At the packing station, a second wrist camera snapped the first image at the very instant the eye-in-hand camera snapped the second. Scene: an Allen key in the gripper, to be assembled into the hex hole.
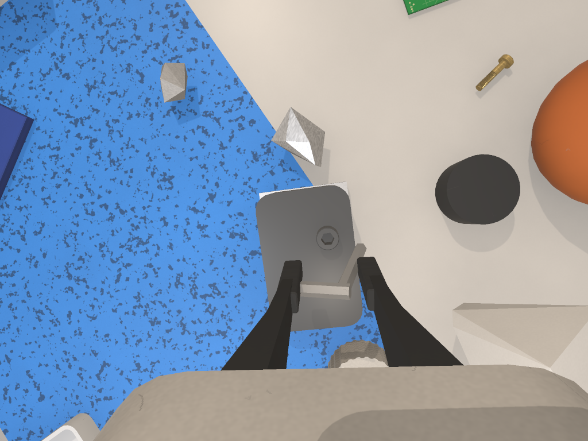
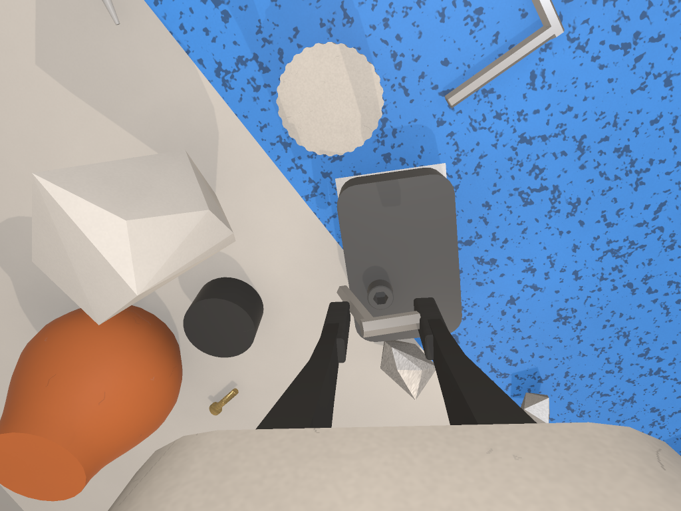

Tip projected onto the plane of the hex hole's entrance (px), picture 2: (343,289)
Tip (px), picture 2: (343,291)
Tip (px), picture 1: (360,248)
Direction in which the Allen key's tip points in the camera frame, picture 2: [-0.18, -0.16, 0.97]
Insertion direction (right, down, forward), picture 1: [0.08, -0.12, 0.99]

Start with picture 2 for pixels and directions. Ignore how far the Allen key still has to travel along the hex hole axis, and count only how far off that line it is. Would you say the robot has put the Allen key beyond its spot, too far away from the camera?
No

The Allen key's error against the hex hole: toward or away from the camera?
Toward
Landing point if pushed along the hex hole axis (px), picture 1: (360,247)

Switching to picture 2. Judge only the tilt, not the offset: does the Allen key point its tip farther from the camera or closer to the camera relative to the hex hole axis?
Farther

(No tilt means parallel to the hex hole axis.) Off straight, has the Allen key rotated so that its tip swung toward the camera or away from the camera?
Away from the camera
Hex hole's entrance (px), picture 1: (327,239)
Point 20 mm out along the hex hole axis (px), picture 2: (382,320)

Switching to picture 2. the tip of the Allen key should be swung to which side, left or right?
right

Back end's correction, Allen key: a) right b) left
b
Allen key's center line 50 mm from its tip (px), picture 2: (373,330)

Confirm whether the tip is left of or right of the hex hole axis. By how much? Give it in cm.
Left, 1.64 cm

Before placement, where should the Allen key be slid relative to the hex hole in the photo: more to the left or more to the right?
It should be slid more to the right.
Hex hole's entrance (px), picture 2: (380,298)
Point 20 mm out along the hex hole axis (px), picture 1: (328,246)
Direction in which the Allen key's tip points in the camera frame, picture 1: [0.32, -0.28, 0.91]
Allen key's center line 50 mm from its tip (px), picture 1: (340,294)
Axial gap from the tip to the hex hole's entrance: 0.19 cm

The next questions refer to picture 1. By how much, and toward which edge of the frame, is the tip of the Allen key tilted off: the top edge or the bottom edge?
10° toward the top edge
